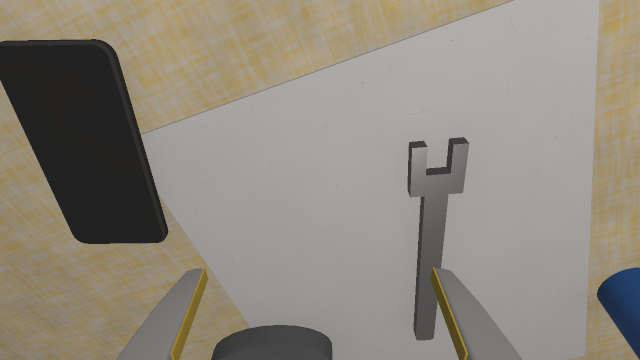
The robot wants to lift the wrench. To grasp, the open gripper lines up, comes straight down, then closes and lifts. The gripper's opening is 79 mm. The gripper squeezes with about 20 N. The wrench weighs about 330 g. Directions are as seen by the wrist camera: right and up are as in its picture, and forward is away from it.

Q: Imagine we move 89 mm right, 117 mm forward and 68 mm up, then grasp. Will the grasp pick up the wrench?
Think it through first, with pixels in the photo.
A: Open fingertips: (392, 128) and (508, 128)
Their height above the table: 3 mm
Way in: clear.
Between the pads: nothing. They close 5 mm to the side of it.
Answer: No

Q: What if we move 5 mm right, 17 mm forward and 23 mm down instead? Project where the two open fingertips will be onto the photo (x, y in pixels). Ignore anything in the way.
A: (233, 319) and (430, 319)

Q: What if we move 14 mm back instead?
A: (192, 285) and (445, 285)

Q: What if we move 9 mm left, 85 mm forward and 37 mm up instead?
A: (236, 172) and (370, 172)
